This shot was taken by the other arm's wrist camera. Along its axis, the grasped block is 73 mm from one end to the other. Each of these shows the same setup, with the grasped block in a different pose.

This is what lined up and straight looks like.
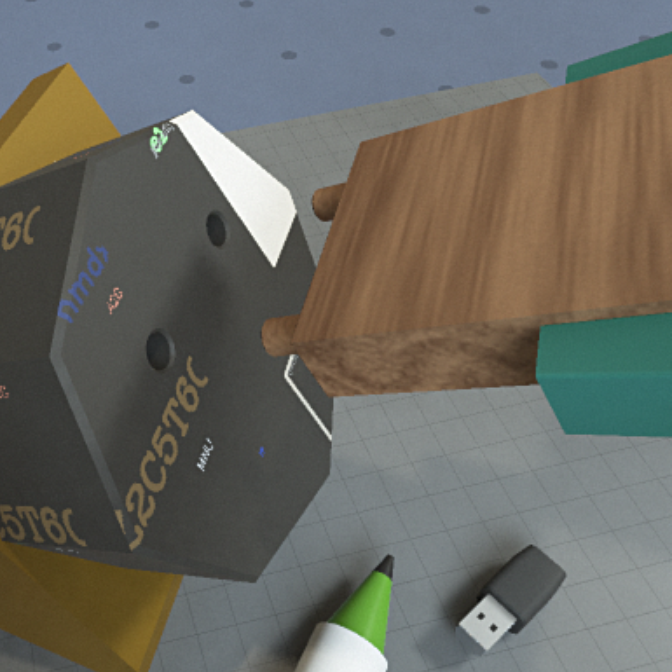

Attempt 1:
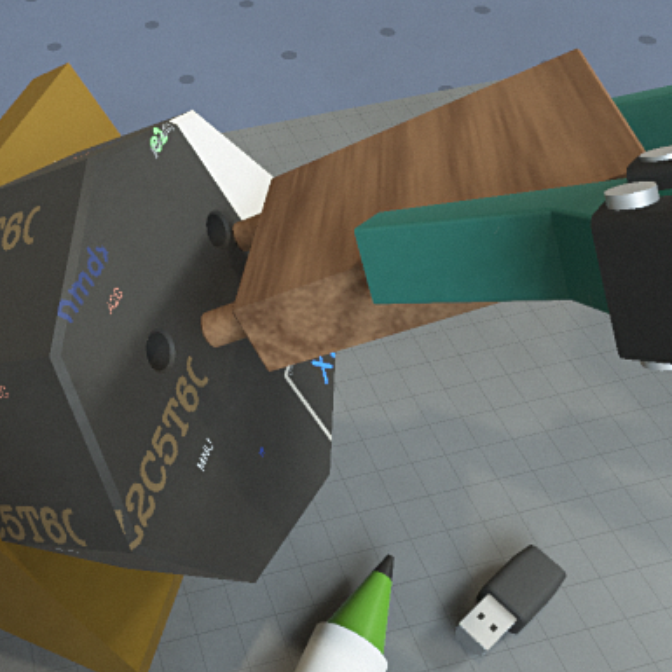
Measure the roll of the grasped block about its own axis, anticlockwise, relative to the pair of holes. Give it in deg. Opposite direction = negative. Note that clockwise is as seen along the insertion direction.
-9.4
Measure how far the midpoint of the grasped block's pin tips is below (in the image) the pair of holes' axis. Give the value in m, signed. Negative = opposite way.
0.0000
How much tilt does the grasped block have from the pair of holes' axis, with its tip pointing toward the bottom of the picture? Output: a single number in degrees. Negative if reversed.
9.3
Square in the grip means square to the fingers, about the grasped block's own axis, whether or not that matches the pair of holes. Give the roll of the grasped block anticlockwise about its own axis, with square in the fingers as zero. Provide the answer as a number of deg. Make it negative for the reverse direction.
17.5
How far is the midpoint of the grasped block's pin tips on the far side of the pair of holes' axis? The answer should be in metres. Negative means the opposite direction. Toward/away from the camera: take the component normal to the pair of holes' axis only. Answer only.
0.0001
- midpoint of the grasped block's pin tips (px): (224, 280)
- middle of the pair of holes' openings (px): (191, 286)
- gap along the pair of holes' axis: 0.0084 m

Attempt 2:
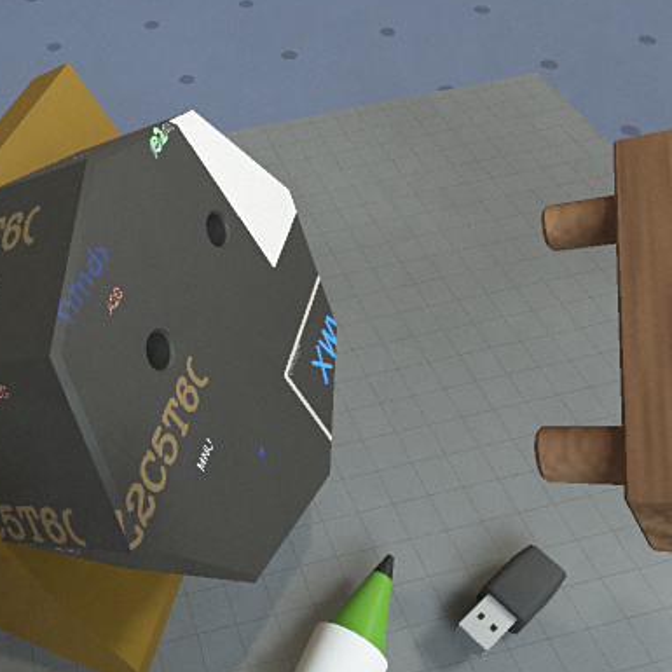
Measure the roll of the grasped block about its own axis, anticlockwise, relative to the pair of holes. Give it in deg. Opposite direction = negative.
9.6
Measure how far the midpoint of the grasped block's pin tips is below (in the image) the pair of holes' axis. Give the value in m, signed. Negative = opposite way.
0.0154
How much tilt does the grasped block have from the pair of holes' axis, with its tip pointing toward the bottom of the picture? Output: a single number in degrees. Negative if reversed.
-2.0
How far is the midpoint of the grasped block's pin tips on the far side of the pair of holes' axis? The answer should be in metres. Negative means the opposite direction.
-0.0172
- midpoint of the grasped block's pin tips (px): (544, 331)
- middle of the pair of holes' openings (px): (191, 286)
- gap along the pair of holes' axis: 0.0697 m

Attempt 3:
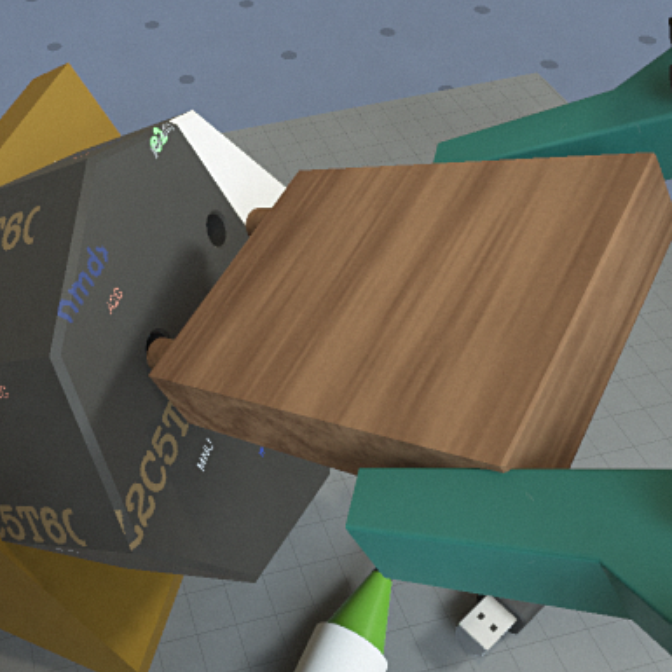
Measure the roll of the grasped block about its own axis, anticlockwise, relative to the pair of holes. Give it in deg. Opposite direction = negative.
0.7
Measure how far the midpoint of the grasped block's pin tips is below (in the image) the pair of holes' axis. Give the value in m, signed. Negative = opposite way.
0.0007
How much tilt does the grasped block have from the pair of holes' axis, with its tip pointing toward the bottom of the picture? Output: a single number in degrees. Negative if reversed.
-11.2
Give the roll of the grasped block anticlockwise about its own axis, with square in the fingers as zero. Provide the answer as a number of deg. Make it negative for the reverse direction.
0.1
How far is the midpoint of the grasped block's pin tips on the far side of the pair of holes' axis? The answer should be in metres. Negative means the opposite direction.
-0.0045
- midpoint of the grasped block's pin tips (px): (208, 286)
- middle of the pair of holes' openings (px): (191, 286)
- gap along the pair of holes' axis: 0.0076 m

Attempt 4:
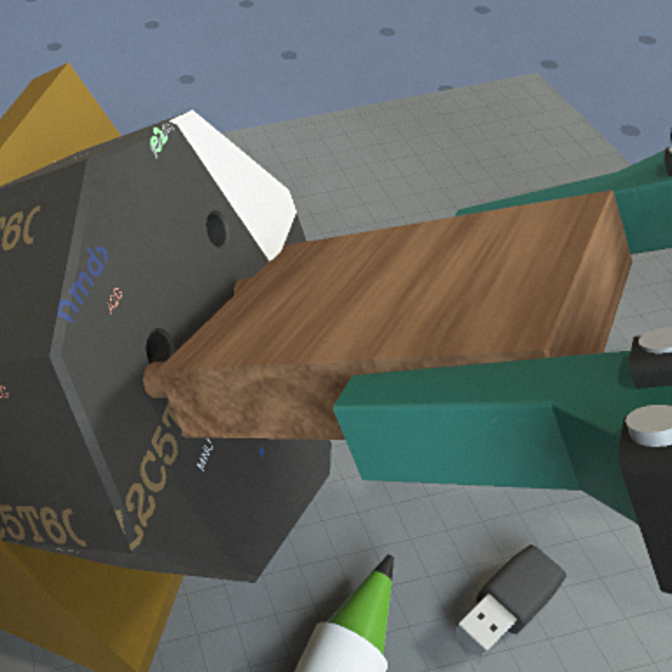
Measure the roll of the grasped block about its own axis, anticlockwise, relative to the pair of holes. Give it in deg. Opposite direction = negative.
-19.0
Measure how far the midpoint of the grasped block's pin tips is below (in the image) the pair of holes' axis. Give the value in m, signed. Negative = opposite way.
0.0101
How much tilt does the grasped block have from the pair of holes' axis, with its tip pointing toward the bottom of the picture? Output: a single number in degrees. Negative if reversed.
-1.8
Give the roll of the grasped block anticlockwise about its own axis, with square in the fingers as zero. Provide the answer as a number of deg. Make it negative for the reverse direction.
0.0
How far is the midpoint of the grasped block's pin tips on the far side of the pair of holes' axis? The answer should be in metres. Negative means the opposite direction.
-0.0014
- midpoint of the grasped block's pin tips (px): (200, 334)
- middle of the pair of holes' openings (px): (191, 286)
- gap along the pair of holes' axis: 0.0012 m

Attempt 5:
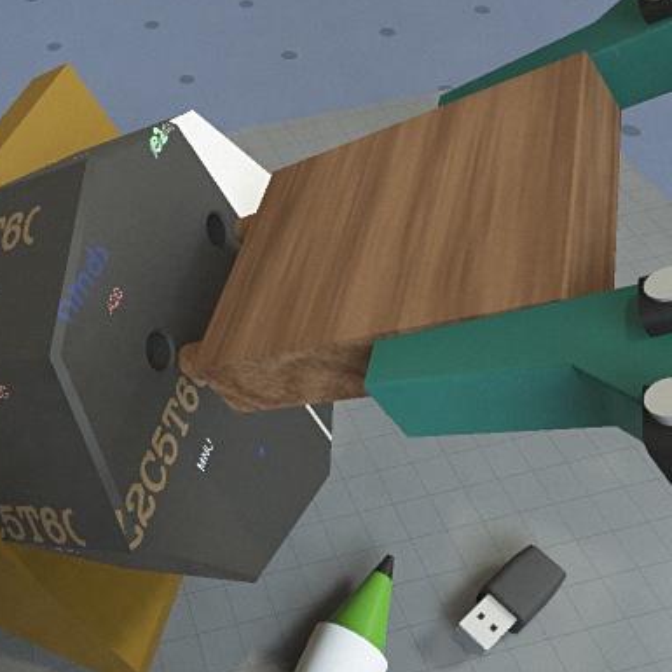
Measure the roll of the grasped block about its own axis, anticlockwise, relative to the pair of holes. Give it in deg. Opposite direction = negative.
2.1
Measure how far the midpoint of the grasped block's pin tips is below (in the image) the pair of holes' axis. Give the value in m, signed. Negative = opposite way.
0.0024
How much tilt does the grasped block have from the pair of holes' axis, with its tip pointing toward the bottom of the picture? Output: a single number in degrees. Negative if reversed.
4.2
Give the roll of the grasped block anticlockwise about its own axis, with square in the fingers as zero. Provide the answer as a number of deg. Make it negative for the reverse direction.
2.1
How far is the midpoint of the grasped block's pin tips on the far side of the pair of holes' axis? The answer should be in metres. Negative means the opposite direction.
0.0019
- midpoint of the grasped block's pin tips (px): (217, 293)
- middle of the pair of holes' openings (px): (191, 286)
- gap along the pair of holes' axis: 0.0048 m

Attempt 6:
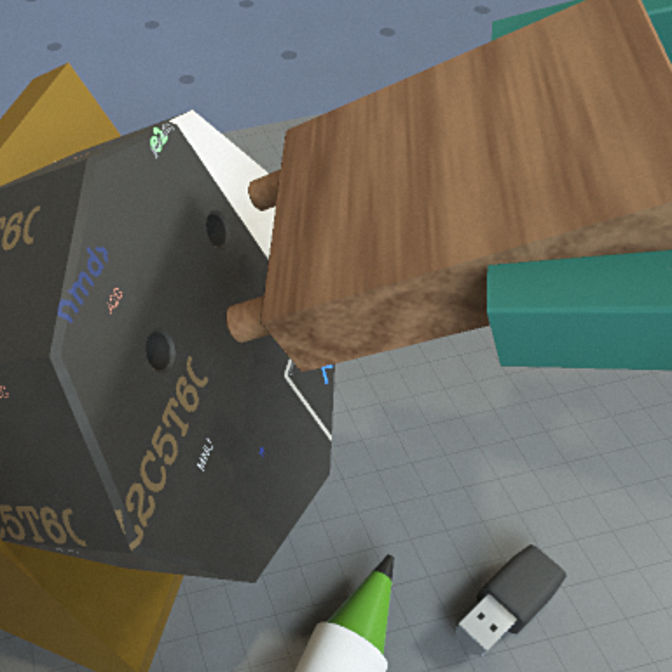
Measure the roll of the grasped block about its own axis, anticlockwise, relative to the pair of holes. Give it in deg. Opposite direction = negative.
3.8
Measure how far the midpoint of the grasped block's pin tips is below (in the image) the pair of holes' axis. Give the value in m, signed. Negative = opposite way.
-0.0039
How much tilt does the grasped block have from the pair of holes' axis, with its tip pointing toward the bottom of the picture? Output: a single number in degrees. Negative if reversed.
7.3
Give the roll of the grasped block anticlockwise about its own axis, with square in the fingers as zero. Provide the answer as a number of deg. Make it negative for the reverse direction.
0.7
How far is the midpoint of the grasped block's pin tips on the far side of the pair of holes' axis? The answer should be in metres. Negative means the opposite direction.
-0.0033
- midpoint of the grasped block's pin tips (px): (245, 255)
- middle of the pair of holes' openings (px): (191, 286)
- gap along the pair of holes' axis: 0.0165 m

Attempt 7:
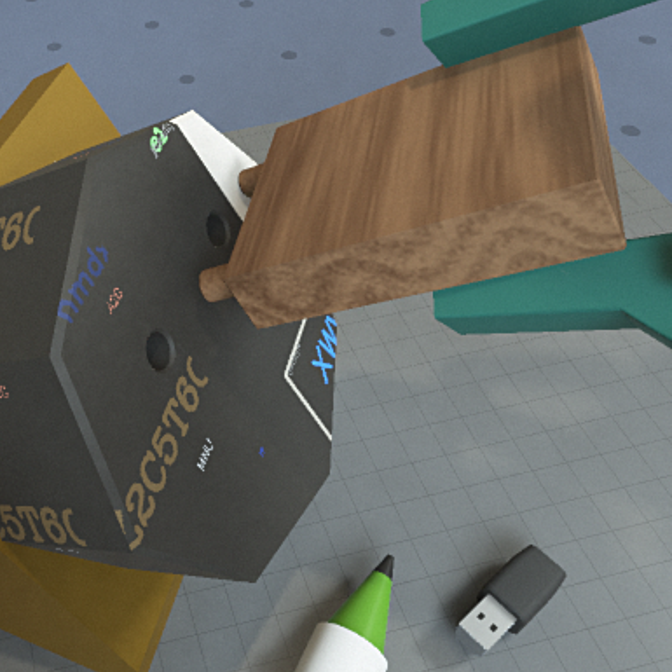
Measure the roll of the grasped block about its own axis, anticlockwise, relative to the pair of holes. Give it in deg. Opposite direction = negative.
-1.6
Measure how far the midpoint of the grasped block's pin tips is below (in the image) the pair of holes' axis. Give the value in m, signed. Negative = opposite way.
-0.0098
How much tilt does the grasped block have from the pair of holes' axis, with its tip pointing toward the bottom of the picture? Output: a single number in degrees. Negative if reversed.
3.8
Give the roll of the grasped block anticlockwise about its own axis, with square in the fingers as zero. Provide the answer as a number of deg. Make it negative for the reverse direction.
-29.3
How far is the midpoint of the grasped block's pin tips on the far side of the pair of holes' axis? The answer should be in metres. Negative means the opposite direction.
0.0129
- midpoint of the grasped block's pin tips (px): (226, 232)
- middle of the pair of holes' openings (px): (191, 286)
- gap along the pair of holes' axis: 0.0027 m
